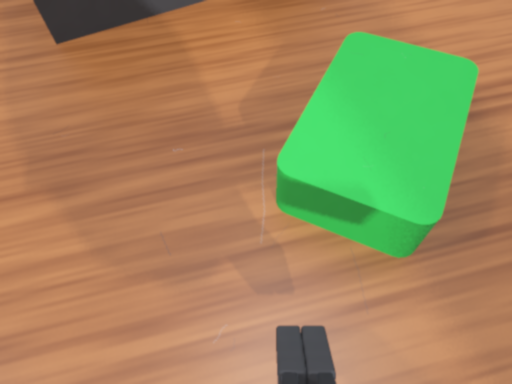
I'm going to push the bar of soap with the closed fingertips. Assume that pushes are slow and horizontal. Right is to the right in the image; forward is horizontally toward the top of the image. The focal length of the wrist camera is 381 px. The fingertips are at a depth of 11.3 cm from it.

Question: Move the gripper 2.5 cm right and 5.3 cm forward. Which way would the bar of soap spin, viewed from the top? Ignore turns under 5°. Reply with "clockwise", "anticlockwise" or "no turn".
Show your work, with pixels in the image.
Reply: The push goes from [300, 337] to [357, 187].
In the image, it goes mostly up.
The center of mass is at [377, 133].
The push's line passes through the center of mass.
Pushing up, through the center of mass, slides it with almost no turn.
Answer: no turn

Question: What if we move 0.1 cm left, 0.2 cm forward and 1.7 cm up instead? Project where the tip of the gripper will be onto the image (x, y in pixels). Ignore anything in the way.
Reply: [299, 314]

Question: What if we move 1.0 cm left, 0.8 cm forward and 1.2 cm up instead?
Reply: [266, 298]

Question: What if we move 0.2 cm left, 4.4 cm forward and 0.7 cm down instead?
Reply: [285, 218]
